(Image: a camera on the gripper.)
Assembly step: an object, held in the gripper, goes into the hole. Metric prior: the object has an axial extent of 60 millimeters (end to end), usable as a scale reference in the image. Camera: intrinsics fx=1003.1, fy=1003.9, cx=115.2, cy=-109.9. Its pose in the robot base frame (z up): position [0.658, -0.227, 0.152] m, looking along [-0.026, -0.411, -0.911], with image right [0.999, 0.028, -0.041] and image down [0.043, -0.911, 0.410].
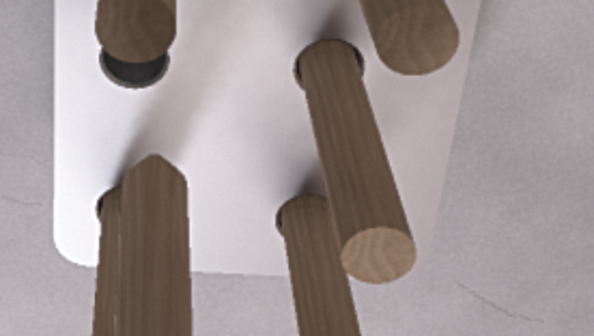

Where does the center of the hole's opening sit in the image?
[134, 59]
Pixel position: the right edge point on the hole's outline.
[165, 60]
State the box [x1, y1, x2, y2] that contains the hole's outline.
[103, 32, 165, 85]
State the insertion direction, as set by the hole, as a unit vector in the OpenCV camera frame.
[0.04, -0.41, 0.91]
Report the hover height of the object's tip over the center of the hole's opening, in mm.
19
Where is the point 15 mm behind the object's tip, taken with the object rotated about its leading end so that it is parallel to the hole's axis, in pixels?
[154, 244]
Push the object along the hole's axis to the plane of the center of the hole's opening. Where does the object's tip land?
[155, 76]
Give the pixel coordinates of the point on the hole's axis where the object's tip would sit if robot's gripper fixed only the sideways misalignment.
[130, 142]
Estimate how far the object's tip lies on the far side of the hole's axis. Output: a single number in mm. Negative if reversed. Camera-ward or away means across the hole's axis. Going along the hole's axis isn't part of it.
3
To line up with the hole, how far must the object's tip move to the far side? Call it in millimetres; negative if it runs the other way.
-3
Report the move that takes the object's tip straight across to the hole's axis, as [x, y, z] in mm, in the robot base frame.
[-3.3, 2.8, 0.0]
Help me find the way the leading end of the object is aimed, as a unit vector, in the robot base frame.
[0.00, 0.00, -1.00]
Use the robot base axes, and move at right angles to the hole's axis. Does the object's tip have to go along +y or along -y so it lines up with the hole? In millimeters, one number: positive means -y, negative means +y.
-3
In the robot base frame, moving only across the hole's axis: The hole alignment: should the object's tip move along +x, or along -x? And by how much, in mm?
3 mm -x
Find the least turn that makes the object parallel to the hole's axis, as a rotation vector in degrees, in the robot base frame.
[0, 0, 0]
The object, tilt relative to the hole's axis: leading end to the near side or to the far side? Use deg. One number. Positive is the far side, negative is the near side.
0
